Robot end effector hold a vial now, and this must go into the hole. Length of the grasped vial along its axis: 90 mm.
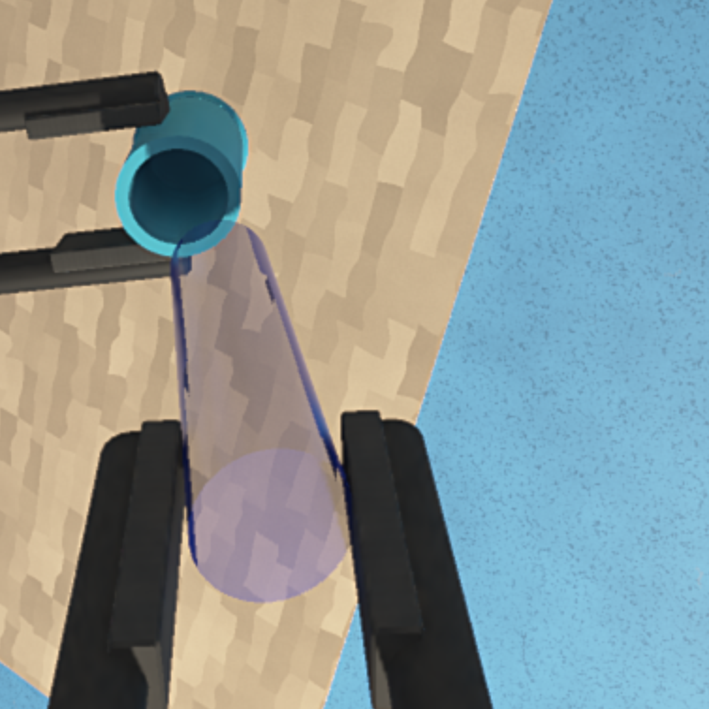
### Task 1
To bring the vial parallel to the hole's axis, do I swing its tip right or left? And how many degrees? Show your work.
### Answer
Tip at (219, 265)
50 mm back along its center line: (241, 374)
If it were straight, that would be at (208, 379)
The difference has a component of 31.5 px right
At about 5.39 px/mm, that's 31.5 / 5.39 = 5.8 mm
Its tail end leans asin(5.8 / 50) = 7° that way, so its tip points left
Final answer: right, 7°
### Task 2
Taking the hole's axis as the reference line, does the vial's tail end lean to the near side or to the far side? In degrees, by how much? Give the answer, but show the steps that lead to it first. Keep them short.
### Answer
Tip at (219, 265)
50 mm back along its center line: (241, 374)
If it were straight, that would be at (208, 379)
The difference has a component of 8.0 px to the near side
At about 5.0 px/mm, that's 8.0 / 5.0 = 1.6 mm
Its tail end leans asin(1.6 / 50) = 2° that way, so its tip points to the far side
Final answer: near side, 2°
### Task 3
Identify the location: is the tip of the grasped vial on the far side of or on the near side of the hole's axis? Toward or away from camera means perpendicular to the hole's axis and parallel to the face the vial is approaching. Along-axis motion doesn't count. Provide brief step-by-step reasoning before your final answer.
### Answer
Tip at (219, 265), hole at (178, 197)
Gap along the axis ≈ 13.0 mm
Pushed straight in, it lands at (221, 244)
Its miss has a component of 40.1 px to the far side
Scale that way ≈ 3.74 px/mm
Offset = 40.1 / 3.74 = 10.7 mm
Final answer: far side
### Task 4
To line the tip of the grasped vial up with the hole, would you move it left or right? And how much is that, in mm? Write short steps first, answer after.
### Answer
Tip at (219, 265), hole at (178, 197)
Gap along the axis ≈ 13.0 mm
Pushed straight in, it lands at (221, 244)
Its miss has a component of 50.0 px right
Scale that way ≈ 3.93 px/mm
Offset = 50.0 / 3.93 = 12.7 mm
Final answer: left, 12.7 mm
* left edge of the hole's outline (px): (128, 189)
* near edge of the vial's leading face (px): (226, 223)
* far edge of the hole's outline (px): (170, 243)
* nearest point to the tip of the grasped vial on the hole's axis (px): (173, 215)
